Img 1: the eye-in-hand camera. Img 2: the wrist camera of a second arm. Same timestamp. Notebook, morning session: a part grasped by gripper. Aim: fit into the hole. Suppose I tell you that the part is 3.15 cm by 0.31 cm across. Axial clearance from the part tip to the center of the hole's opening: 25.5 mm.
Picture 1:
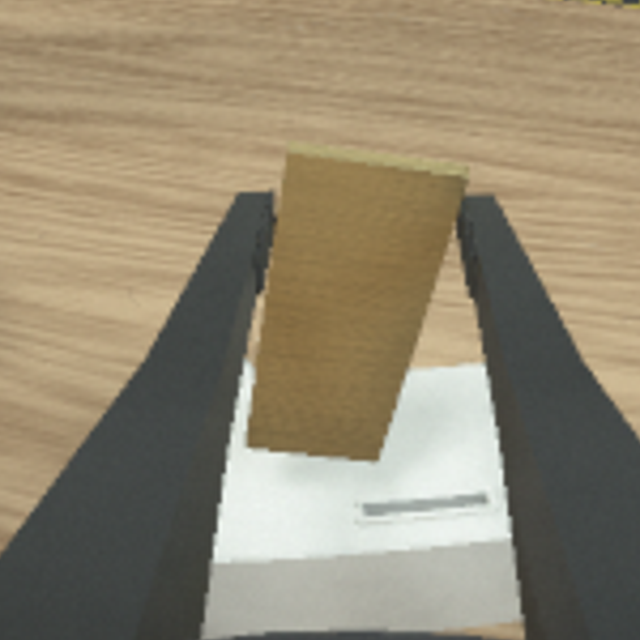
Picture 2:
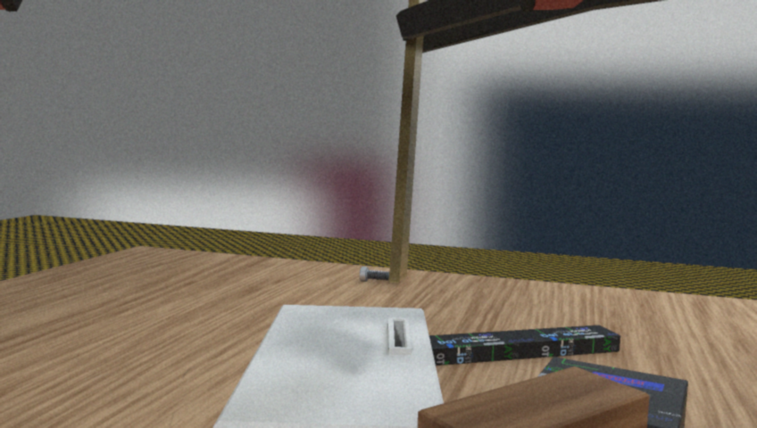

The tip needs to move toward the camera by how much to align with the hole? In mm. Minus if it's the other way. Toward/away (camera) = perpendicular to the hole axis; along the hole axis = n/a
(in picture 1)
-1.8
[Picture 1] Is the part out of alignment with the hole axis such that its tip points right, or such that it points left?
Left
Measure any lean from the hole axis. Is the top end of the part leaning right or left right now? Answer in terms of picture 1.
Right
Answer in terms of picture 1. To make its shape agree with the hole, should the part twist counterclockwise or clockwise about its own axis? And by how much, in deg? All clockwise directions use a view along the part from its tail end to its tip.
6° counterclockwise
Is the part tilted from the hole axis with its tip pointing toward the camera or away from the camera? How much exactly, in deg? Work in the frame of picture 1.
1° away
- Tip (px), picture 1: [311, 450]
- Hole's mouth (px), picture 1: [426, 503]
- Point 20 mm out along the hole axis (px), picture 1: [430, 460]
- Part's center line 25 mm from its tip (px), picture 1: [326, 388]
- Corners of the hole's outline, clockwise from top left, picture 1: [363, 503], [486, 491], [489, 502], [364, 515]
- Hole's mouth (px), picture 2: [399, 332]
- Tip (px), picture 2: [398, 279]
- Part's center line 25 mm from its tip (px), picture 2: [404, 199]
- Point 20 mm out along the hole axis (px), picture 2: [400, 276]
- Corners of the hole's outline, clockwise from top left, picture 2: [393, 319], [403, 319], [405, 346], [394, 346]
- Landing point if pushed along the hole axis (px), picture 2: [395, 358]
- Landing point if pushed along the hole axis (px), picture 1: [315, 507]
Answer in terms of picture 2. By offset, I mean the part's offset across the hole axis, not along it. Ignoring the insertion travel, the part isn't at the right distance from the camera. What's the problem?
It's too close to the camera.
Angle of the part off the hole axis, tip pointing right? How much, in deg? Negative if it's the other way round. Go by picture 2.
-2
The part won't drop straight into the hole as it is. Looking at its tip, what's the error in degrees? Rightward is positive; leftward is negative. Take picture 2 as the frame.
-2°
